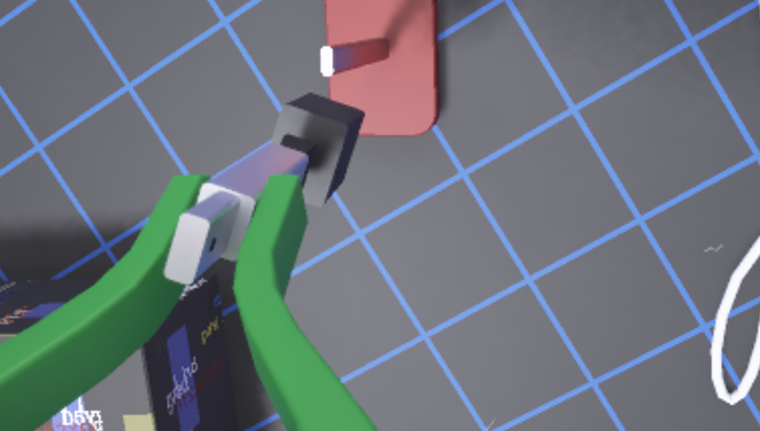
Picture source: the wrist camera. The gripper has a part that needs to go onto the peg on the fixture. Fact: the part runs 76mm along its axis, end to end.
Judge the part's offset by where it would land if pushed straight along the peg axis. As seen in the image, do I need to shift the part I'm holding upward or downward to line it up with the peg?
upward

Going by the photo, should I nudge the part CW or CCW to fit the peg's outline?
Nudge it 20° CCW.

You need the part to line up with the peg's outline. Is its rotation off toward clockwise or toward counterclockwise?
It's off toward clockwise.

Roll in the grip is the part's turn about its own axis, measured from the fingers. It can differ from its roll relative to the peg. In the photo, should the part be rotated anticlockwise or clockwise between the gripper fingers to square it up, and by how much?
It should be rotated 19° anticlockwise between the fingers.

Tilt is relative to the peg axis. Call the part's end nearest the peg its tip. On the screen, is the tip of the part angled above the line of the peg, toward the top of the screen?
Yes

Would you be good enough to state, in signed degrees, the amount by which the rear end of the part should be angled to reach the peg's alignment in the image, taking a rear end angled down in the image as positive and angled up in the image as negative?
-2°

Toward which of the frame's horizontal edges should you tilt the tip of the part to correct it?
Toward the bottom edge

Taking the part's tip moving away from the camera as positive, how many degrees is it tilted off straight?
5°

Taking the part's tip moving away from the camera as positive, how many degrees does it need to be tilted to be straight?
-5°
